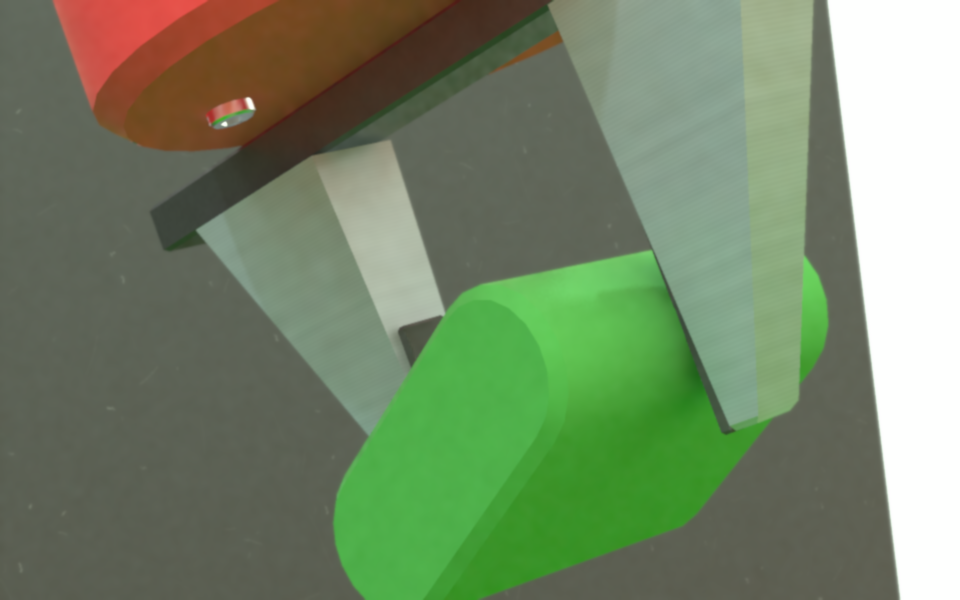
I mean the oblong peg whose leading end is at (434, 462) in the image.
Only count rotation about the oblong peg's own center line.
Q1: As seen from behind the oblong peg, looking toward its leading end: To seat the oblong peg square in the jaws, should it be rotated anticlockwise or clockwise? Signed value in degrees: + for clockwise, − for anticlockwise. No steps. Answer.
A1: -26
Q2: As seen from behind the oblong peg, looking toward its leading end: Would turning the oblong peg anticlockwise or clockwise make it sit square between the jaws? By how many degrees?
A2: 26° anticlockwise
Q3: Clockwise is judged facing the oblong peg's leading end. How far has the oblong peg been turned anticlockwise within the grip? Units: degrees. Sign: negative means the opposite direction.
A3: +26
